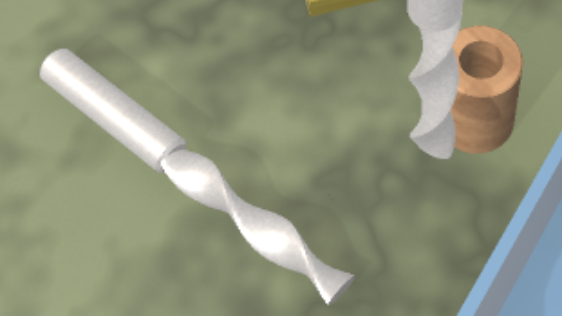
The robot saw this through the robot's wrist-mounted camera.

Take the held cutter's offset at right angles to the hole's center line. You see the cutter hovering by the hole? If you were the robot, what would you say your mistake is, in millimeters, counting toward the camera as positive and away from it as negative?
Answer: +21.7 mm
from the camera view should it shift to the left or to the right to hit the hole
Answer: to the right
